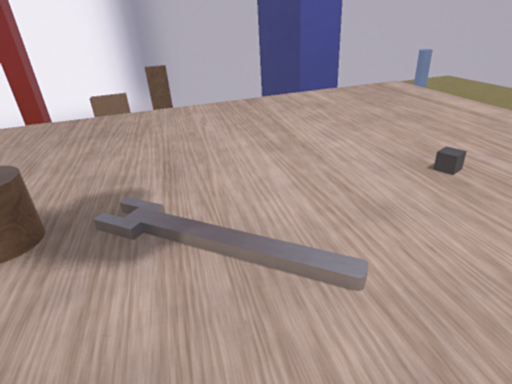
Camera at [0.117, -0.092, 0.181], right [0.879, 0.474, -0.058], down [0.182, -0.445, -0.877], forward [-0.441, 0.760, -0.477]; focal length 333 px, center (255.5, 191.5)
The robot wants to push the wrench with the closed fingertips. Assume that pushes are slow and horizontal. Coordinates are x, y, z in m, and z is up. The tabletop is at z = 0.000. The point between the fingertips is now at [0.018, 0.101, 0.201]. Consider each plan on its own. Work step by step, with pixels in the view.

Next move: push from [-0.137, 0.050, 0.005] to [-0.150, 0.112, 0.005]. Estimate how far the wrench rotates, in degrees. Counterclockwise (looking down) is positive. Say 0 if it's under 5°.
Center of mass: [206, 236]
Path: [96, 241] to [137, 205]
Looking along the push, its line passes 0.098 m left of the center of mass.
Pushing on the left turns it clockwise.
Answer: -20

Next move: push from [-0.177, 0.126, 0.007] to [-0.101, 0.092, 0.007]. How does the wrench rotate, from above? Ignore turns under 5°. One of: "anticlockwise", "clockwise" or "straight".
Center of mass: [206, 236]
Path: [128, 193] to [157, 224]
Looking along the push, its line passes 0.026 m right of the center of mass.
Pushing on the right turns it counterclockwise.
Answer: anticlockwise

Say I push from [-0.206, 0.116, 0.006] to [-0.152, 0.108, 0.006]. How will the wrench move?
Center of mass: [206, 236]
Path: [104, 193] to [132, 206]
Looking along the push, its line passes 0.004 m right of the center of mass.
That leaves almost no lever to turn it.
Answer: It slides along with almost no turn.
